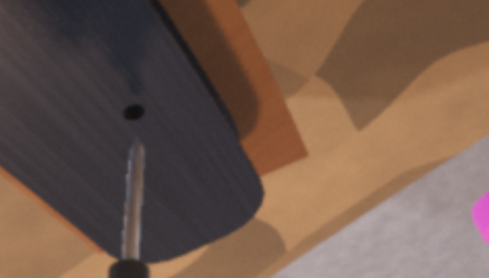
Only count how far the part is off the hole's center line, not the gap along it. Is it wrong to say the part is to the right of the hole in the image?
Yes

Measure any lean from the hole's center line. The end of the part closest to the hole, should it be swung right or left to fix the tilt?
It should be swung left.

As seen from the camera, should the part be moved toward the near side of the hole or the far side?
far

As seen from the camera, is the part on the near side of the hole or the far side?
near

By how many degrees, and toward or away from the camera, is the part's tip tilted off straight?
4 degrees, away from the camera.

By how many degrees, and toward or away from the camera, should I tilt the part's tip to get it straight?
4 degrees, toward the camera.

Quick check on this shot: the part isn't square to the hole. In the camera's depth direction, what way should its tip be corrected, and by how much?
Toward the camera, 4°
